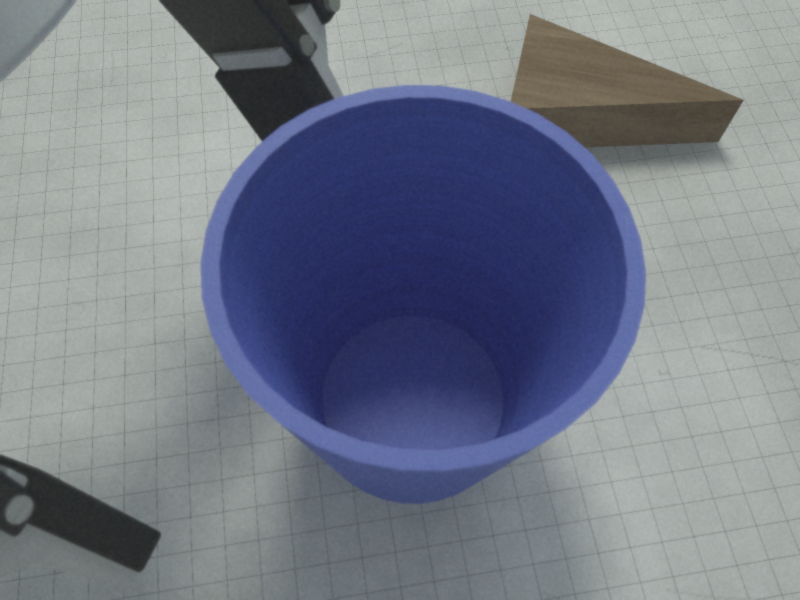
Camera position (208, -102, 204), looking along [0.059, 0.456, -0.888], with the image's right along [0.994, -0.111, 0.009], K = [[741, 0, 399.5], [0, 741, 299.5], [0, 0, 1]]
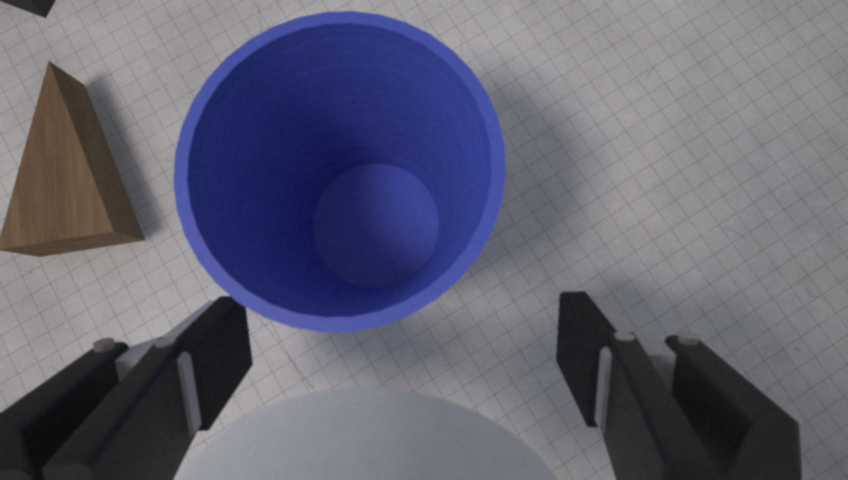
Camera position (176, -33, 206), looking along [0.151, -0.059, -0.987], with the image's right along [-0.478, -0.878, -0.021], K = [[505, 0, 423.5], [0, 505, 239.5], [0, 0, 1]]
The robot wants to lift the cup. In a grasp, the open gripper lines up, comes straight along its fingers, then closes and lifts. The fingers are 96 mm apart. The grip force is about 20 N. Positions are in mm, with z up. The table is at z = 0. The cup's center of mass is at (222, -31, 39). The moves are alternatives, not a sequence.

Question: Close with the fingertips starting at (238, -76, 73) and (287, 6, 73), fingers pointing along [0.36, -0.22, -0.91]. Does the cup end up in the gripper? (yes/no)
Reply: no

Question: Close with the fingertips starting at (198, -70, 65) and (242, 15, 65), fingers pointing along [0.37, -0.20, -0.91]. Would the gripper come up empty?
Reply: No.

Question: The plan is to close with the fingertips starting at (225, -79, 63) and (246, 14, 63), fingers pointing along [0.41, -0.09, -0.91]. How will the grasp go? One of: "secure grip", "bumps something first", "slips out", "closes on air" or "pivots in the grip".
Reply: secure grip

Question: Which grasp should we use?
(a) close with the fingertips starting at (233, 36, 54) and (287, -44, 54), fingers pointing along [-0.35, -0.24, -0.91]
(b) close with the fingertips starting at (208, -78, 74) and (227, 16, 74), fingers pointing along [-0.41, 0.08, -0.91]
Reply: (b)

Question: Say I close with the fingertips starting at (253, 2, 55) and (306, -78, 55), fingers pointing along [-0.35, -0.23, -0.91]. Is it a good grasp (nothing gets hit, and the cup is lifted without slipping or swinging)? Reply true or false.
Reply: false

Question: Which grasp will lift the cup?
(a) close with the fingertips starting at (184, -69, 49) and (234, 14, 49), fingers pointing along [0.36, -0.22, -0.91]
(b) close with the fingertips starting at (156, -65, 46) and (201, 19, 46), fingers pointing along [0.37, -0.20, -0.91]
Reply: (a)
